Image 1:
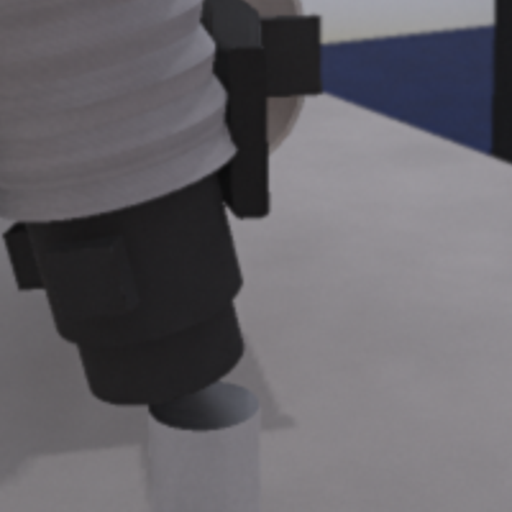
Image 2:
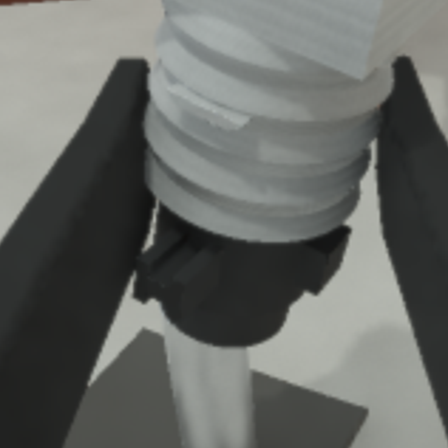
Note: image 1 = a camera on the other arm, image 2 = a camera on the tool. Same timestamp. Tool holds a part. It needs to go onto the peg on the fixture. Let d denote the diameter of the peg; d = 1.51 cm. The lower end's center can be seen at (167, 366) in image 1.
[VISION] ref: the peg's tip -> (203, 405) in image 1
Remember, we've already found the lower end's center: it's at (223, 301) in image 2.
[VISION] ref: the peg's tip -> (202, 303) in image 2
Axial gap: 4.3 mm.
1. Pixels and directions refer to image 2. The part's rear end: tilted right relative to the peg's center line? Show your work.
Lower end at (223, 301)
50 mm back along its center line: (276, 46)
If it were straight, that would be at (204, 37)
The difference has a component of 71.3 px right
At about 7.21 px/mm, that's 71.3 / 7.21 = 9.9 mm
Its rear end leans asin(9.9 / 50) = 11° that way, so its lower end points left
So: Yes

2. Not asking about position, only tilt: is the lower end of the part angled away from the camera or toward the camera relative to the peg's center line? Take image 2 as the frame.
Away

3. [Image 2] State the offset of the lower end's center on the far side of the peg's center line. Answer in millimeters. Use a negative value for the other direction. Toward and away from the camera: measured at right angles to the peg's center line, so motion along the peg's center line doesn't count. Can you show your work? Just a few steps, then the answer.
Image 2: lower end at (223, 301), peg at (202, 303)
Image 1: lower end at (167, 366), peg at (203, 405)
Let g be the gap along the axis, d the offset away from image 2's camera, and s the offset to the right in image 2
s ≈ 3.7 mm
In image 2 it looks -0.1 mm out along the axis: 0.73 g + 0.68 d - 0.01 s = -0.1
In image 1 it looks 5.4 mm out along the axis: 0.9 g - 0.42 d - 0.13 s = 5.4
Solving: g = 4.3 mm, d = -4.7 mm
So: -4.7
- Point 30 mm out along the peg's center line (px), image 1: (196, 194)
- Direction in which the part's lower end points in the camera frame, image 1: [0.22, 0.94, 0.26]
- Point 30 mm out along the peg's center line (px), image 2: (188, 164)
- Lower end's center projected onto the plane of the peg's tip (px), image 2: (224, 319)
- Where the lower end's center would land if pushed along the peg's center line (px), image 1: (168, 395)
